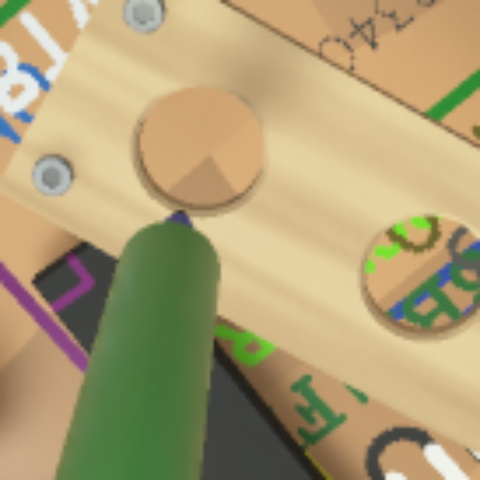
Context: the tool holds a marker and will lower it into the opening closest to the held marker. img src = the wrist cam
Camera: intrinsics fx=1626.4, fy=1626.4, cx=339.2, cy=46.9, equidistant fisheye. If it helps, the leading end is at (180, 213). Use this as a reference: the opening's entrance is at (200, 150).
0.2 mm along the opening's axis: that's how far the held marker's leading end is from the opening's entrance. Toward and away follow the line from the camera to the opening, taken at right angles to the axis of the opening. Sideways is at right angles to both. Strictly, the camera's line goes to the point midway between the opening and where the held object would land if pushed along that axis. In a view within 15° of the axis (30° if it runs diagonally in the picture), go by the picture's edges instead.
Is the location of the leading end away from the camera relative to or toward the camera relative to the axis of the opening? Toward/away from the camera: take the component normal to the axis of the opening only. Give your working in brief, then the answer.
Leading end at (180, 213), opening at (200, 150)
Gap along the axis ≈ 0.2 mm
Pushed straight in, it lands at (180, 213)
Its miss has a component of 65.8 px away from the camera
Scale that way ≈ 7.9 px/mm
Offset = 65.8 / 7.9 = 8.3 mm
Final answer: Away
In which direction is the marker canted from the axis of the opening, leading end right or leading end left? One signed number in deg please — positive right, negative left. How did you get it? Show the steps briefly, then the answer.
Leading end at (180, 213)
50 mm back along its center line: (151, 361)
If it were straight, that would be at (130, 357)
The difference has a component of 21.1 px right
At about 10.77 px/mm, that's 21.1 / 10.77 = 2.0 mm
Its rear end leans asin(2.0 / 50) = 2° that way, so its leading end points left
Final answer: -2
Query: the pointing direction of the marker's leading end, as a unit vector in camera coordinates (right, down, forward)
[-0.04, -0.18, 0.98]
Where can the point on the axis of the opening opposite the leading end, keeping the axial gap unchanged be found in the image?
(200, 150)
